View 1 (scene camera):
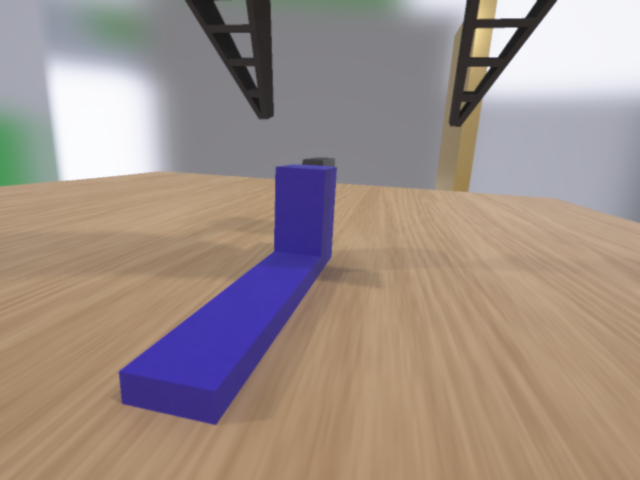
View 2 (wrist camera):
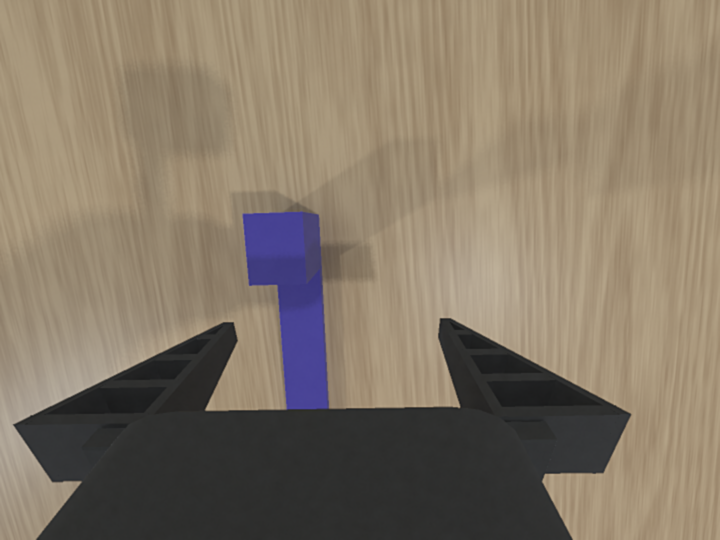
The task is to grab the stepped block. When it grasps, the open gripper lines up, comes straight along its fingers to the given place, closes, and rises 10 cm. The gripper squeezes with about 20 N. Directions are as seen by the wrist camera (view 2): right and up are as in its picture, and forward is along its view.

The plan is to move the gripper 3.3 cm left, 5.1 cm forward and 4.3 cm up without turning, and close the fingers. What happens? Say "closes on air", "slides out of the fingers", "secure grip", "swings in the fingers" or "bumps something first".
secure grip

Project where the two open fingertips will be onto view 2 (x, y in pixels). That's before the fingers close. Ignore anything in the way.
(215, 243) and (361, 240)

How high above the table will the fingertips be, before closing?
3.0 cm

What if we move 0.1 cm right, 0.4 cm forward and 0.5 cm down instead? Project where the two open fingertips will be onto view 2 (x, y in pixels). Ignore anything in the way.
(241, 341) and (438, 338)

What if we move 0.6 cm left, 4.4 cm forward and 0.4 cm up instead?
(257, 309) and (409, 306)

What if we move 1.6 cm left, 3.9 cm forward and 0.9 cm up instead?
(236, 301) and (392, 298)

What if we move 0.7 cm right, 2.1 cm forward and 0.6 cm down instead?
(266, 335) and (441, 332)

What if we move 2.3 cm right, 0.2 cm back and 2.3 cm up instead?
(287, 277) and (493, 273)

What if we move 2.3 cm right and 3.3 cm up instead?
(287, 255) and (490, 251)
